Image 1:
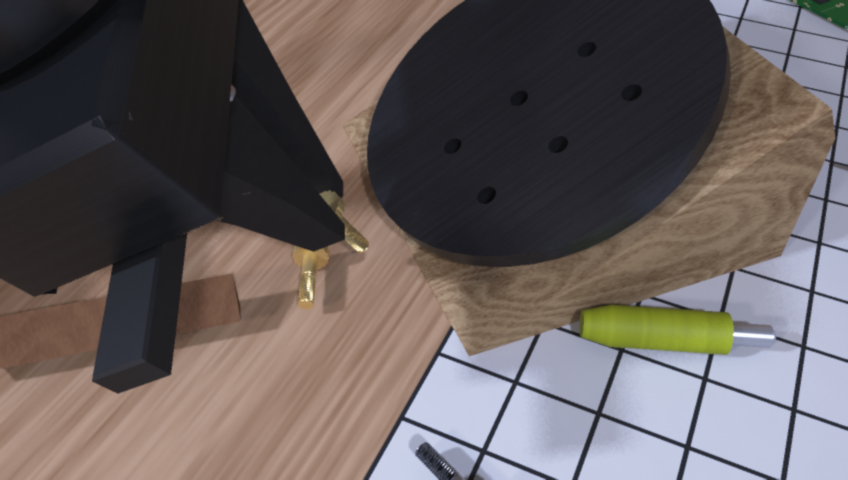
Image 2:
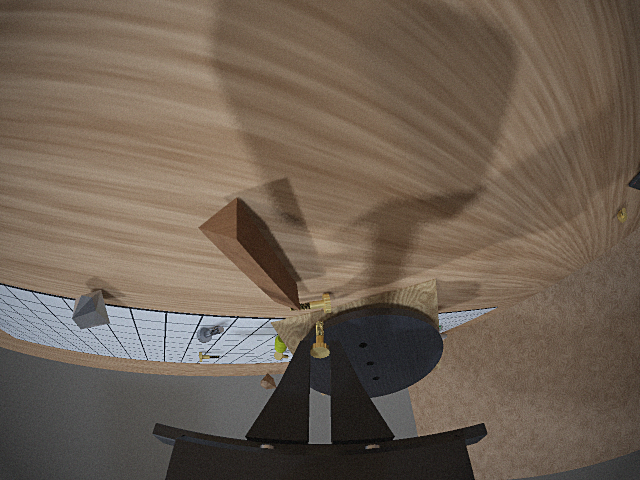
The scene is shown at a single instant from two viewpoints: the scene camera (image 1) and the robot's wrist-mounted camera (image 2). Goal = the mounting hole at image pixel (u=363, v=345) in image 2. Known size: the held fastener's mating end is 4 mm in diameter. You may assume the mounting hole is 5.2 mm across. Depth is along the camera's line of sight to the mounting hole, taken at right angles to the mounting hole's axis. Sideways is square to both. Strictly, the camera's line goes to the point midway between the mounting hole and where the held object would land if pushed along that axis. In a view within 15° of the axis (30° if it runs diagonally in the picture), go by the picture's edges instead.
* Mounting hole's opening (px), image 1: (452, 146)
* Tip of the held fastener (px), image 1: (362, 246)
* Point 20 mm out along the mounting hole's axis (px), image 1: (419, 99)
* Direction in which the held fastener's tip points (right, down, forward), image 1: [0.45, 0.50, 0.74]
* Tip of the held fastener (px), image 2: (319, 323)
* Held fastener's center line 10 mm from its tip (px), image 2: (319, 338)
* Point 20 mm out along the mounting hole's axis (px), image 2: (366, 372)
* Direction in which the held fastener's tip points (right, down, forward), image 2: [0.00, -0.51, 0.86]
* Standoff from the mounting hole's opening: 5 mm
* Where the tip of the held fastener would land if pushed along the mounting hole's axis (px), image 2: (319, 316)
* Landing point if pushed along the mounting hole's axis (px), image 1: (372, 256)
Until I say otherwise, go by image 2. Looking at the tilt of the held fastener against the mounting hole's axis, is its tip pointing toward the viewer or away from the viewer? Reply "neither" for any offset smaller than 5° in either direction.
neither
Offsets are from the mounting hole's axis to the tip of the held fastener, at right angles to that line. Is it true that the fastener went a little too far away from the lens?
No
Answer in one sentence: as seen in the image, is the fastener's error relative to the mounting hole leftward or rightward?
Its error is leftward.
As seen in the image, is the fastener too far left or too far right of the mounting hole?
Too far left
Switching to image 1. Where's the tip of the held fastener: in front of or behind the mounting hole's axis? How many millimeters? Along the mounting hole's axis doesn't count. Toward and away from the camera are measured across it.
12 mm in front
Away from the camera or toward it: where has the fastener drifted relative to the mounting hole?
Toward it
